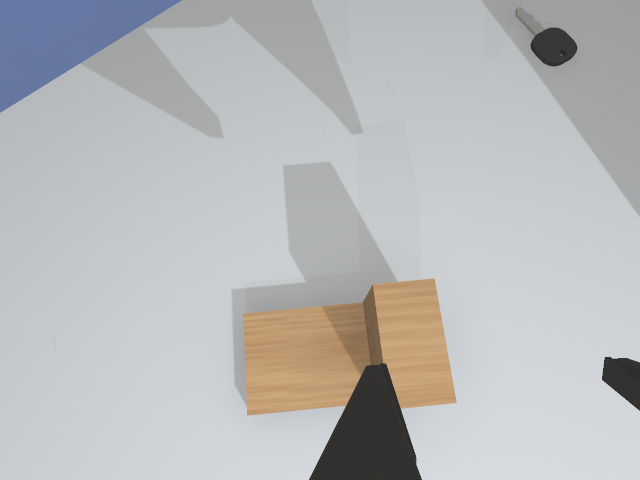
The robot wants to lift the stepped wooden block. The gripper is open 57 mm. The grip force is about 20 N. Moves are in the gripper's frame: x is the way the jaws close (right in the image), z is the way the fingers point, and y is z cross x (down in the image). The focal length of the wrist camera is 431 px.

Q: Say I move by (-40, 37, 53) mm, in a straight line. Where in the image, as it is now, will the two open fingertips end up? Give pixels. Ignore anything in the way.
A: (265, 393) and (407, 389)

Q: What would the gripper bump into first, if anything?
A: The stepped wooden block

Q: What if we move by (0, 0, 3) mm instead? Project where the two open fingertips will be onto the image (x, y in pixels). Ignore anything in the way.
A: (384, 367) and (594, 361)

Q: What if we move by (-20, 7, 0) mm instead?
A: (310, 399) and (523, 392)

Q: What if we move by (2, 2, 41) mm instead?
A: (373, 319) and (532, 314)
